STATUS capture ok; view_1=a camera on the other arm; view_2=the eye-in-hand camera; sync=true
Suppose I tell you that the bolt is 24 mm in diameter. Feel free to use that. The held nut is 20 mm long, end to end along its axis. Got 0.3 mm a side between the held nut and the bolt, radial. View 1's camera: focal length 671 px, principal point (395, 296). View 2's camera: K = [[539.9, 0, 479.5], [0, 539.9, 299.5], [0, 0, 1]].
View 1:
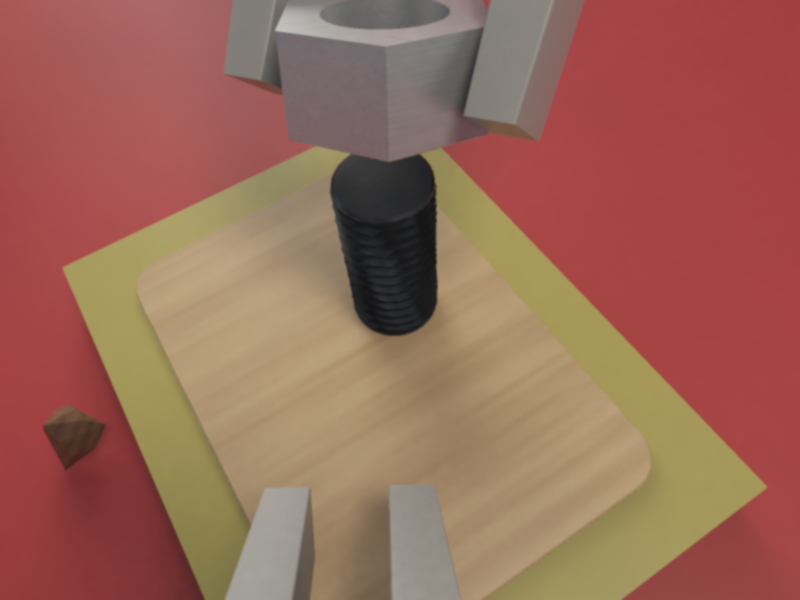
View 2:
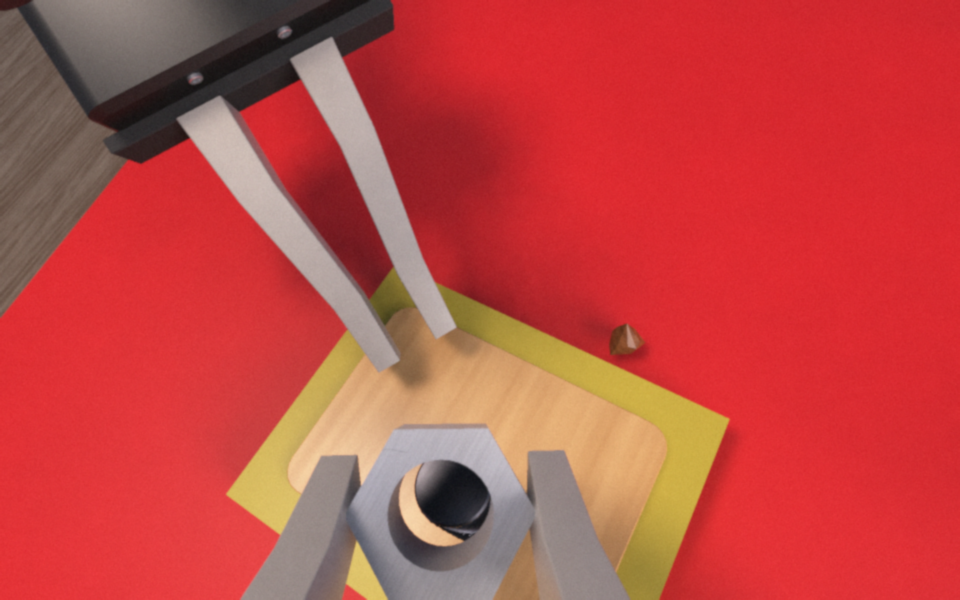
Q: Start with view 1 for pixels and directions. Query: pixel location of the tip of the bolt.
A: (382, 179)
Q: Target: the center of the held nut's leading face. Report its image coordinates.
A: (387, 116)
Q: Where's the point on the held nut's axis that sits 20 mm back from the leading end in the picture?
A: (384, 14)
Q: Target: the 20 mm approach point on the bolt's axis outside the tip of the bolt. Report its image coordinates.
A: (374, 108)
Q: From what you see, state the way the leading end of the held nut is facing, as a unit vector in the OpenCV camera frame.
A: [0.02, 0.80, 0.59]
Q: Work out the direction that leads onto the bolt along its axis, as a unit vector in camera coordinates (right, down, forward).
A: [0.06, 0.54, 0.84]
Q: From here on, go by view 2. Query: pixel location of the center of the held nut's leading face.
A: (445, 497)
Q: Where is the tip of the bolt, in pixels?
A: (452, 485)
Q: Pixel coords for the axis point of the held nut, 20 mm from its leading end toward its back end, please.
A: (440, 514)
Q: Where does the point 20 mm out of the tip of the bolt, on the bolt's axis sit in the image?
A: (439, 471)
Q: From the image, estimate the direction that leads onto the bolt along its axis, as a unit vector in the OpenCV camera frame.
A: [0.12, 0.48, 0.87]
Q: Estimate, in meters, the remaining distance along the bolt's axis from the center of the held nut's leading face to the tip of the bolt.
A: 0.013 m
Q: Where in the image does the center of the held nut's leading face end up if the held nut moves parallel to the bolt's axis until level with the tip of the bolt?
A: (453, 504)
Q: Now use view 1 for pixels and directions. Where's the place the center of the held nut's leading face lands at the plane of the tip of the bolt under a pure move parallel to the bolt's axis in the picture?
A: (391, 162)
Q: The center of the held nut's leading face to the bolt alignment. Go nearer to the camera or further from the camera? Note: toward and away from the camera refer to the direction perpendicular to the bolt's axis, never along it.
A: nearer
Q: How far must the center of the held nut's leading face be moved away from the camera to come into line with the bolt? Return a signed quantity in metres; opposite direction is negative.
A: -0.005
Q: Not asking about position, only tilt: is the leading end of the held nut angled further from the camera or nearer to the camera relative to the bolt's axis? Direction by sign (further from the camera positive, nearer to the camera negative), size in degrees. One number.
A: -21
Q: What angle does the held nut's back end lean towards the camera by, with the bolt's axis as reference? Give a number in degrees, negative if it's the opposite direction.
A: -21
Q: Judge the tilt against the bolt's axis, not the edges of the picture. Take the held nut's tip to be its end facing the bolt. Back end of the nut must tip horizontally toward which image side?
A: Left
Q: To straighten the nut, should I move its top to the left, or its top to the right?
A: Top to the left
